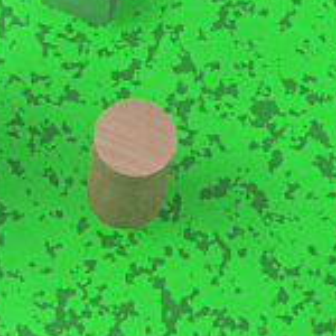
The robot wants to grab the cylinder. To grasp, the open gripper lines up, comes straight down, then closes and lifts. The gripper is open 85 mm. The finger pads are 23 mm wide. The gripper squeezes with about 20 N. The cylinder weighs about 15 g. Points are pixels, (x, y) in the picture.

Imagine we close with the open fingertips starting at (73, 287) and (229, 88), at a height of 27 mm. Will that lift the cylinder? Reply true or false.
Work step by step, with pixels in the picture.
Way in: clear.
The fingers overlap it by 20 mm from their tips.
Width at the pads: 25 mm
Once gripped, the pads press on it head-on.
Weight: about 15 g
Center of mass: (130, 166), 7 mm horizontally from the middle of where it's gripped
The pads can hold that.
Answer: true
